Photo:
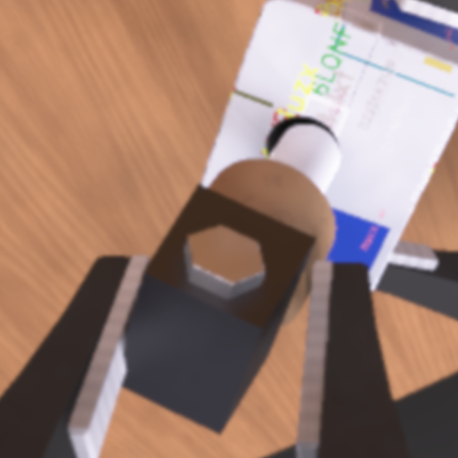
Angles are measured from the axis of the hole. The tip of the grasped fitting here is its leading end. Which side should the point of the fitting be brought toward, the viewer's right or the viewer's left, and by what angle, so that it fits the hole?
The viewer's left, 10°
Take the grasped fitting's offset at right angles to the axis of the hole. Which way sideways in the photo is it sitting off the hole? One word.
right
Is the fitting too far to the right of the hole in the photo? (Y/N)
Y
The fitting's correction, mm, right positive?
-1.4 mm
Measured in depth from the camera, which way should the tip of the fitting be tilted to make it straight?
Away from the camera
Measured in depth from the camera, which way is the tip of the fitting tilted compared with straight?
Toward the camera
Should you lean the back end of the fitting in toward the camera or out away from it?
toward
